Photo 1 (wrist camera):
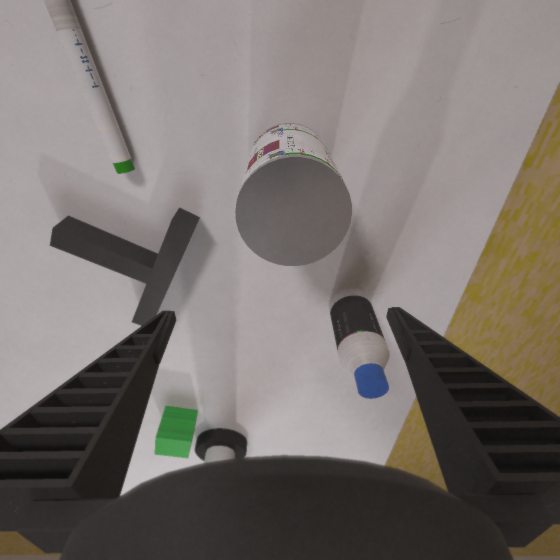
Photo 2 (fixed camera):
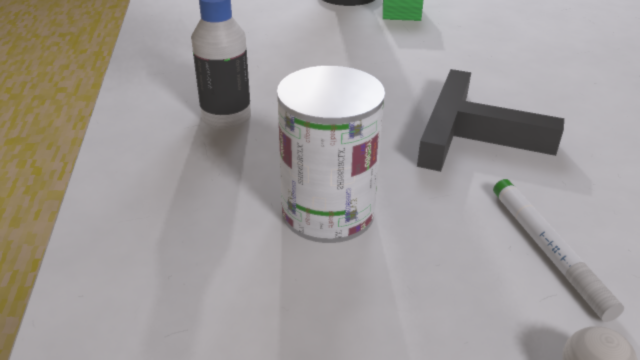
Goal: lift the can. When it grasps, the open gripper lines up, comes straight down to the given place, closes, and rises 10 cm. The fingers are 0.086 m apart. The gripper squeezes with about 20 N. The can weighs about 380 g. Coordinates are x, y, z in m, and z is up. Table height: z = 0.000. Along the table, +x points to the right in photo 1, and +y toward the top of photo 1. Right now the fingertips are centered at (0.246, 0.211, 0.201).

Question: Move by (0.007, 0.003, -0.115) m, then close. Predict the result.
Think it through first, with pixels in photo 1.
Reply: Open fingertips: (227, 201) and (351, 199)
Their height above the table: 0.085 m
Way in: clear.
The fingers overlap it by 0.025 m from their tips.
Width at the pads: 0.073 m
Once gripped, the pads press on it head-on.
Weight: about 380 g
Center of mass: (290, 187), 0.002 m horizontally from the middle of where it's gripped
The pads can hold that.
Answer: It's held firmly, and lifts cleanly.

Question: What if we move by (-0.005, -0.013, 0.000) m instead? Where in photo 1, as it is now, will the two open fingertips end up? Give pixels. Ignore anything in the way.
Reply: (169, 338) and (368, 335)

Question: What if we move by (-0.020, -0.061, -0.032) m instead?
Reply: (175, 356) and (319, 354)

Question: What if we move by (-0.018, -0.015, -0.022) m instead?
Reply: (156, 309) and (332, 307)

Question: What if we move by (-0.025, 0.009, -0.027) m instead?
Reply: (133, 261) and (320, 259)

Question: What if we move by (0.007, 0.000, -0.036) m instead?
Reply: (208, 266) and (380, 264)

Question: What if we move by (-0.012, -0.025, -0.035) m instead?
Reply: (179, 307) and (338, 305)

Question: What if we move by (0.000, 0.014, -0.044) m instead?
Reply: (193, 234) and (367, 231)

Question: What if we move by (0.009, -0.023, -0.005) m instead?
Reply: (208, 345) and (394, 342)
